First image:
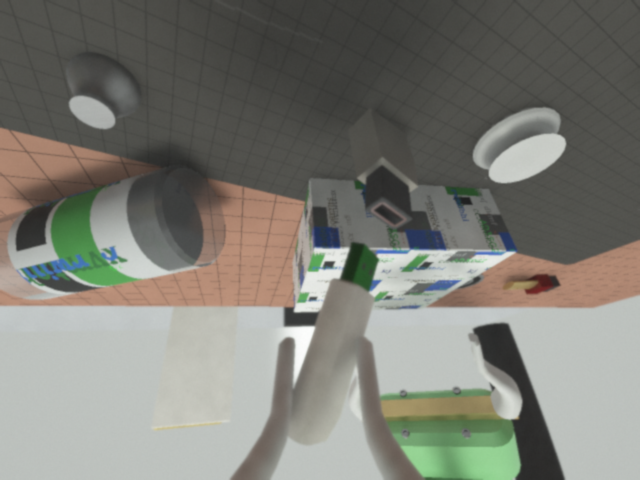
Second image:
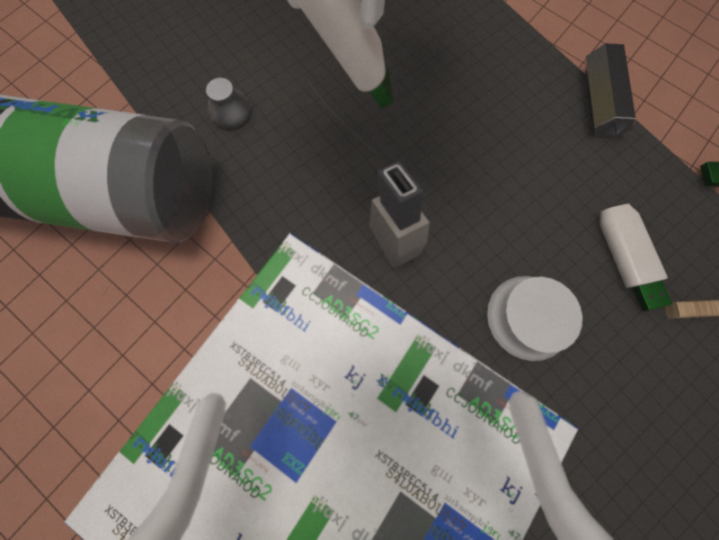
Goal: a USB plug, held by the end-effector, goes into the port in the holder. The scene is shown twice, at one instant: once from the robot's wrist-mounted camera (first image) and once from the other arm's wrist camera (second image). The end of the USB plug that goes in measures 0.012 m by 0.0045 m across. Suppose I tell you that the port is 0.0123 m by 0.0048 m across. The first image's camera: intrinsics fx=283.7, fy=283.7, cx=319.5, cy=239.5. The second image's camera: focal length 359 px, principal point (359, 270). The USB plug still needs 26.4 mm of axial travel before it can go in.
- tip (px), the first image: (366, 250)
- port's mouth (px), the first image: (388, 214)
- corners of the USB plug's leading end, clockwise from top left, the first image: (351, 241), (365, 243), (379, 258), (366, 256)
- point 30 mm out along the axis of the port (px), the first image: (391, 282)
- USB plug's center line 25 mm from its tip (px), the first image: (340, 332)
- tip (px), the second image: (385, 90)
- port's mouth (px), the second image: (399, 180)
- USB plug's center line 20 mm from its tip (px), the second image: (356, 43)
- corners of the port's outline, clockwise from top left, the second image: (385, 171), (397, 166), (414, 188), (402, 194)
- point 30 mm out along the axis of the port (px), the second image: (399, 111)
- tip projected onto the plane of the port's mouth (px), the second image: (387, 151)
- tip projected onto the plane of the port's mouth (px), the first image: (367, 190)
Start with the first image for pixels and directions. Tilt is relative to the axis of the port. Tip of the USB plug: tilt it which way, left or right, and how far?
16° to the left
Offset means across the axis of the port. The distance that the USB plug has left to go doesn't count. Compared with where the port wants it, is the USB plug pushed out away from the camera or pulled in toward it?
Pulled in
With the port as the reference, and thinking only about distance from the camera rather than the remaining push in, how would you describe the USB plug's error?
Closer to the camera than the target
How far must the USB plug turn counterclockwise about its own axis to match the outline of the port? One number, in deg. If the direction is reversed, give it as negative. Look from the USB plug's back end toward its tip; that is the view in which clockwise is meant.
25
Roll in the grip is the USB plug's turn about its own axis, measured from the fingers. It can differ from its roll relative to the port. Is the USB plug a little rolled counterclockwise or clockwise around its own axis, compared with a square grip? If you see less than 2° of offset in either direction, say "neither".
counterclockwise
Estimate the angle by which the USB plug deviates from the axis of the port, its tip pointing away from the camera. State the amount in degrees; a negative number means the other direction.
-19
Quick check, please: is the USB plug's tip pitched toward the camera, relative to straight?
Yes
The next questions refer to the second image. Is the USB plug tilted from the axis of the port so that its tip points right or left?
right
